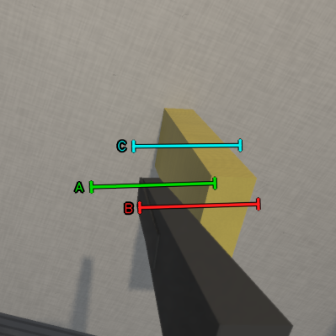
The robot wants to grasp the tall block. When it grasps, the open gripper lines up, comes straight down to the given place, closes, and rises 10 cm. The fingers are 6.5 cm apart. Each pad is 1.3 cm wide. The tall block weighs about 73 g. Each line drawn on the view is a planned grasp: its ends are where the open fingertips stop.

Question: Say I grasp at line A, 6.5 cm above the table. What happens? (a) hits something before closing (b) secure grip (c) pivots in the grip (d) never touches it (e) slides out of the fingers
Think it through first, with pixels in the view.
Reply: Open fingertips: (91, 187) and (214, 183)
Way in: a finger hits the tall block at (236, 226).
Answer: a
